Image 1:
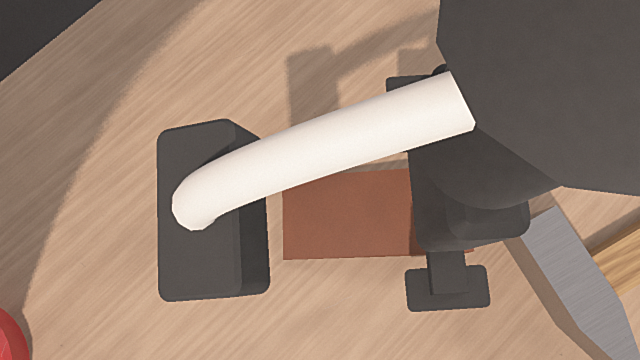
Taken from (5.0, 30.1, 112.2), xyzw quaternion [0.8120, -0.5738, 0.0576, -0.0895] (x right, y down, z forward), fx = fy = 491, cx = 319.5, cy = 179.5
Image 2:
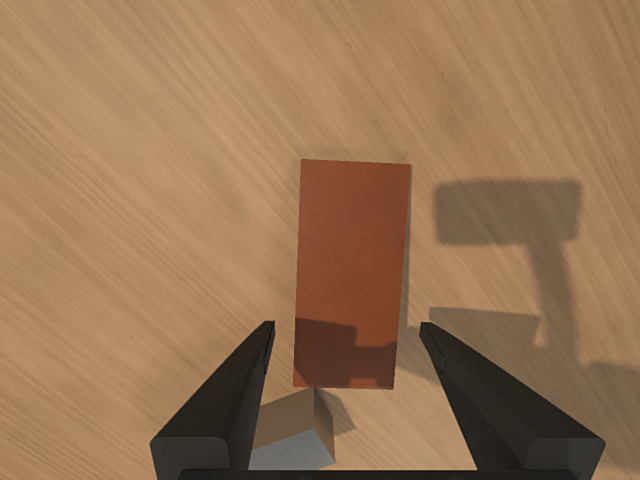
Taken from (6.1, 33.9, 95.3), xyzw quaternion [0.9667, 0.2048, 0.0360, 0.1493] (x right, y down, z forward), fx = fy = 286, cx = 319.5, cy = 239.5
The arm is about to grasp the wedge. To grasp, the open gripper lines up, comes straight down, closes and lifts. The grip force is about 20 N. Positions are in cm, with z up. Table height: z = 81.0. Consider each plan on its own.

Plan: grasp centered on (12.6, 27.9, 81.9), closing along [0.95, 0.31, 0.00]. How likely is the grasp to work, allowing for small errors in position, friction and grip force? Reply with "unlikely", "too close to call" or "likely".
unlikely

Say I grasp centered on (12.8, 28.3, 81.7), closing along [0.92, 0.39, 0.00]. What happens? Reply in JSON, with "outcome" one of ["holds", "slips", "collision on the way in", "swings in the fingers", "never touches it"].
{"outcome": "collision on the way in"}
